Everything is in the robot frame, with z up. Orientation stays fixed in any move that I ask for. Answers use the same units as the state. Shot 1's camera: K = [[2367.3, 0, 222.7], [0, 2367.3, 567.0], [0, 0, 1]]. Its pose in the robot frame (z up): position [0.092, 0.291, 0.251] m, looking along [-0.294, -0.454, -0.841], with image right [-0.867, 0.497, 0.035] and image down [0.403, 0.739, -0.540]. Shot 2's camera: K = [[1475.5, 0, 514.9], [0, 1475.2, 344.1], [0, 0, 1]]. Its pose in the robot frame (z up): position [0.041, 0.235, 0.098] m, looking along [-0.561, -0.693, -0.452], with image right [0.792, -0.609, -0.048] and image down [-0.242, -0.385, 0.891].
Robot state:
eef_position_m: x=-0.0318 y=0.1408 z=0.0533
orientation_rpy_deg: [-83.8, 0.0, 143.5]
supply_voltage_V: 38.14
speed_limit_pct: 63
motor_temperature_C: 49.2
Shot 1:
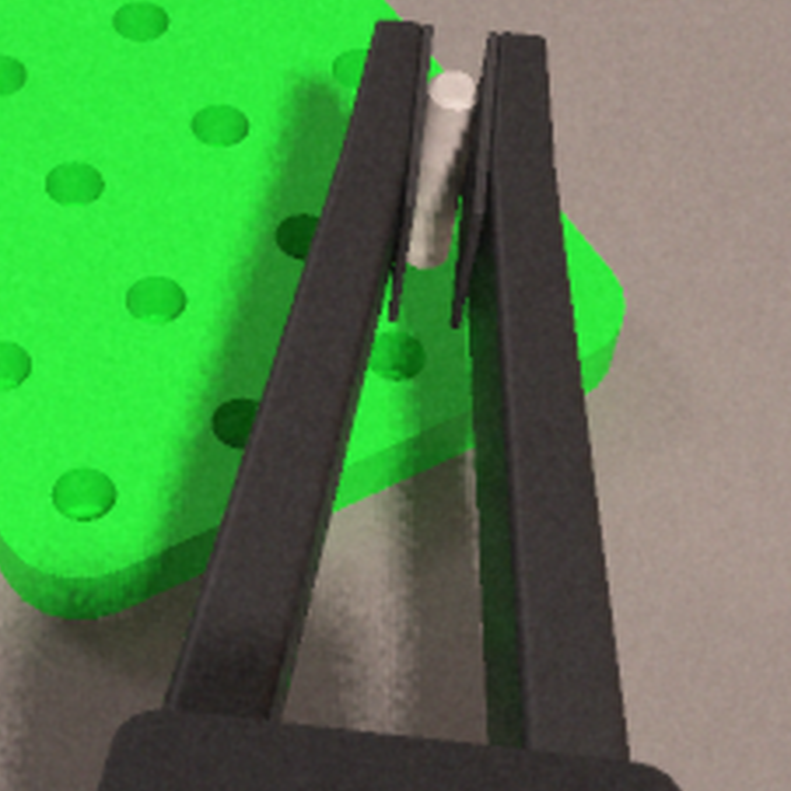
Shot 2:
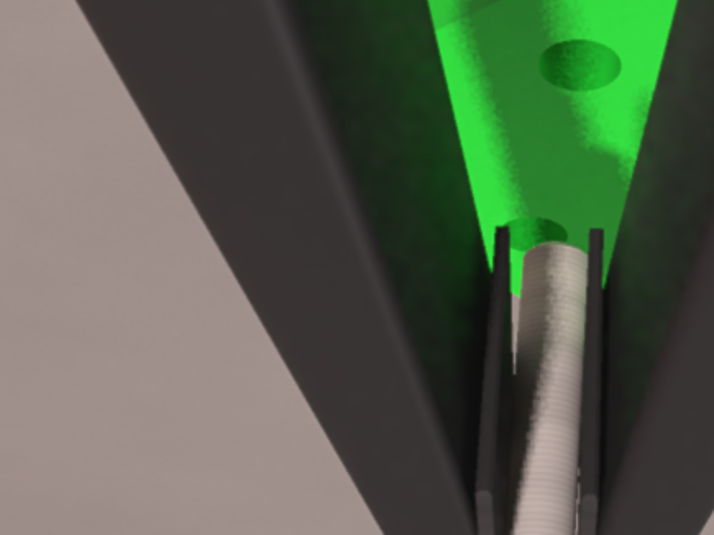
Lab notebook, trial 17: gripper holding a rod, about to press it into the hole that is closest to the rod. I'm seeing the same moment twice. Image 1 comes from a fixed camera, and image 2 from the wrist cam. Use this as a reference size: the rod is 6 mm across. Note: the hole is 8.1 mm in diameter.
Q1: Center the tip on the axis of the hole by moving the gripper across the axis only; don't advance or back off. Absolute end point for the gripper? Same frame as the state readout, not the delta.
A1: x=-0.0312 y=0.1392 z=0.0533
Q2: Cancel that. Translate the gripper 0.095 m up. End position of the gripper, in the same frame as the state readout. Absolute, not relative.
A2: x=-0.0318 y=0.1408 z=0.1483
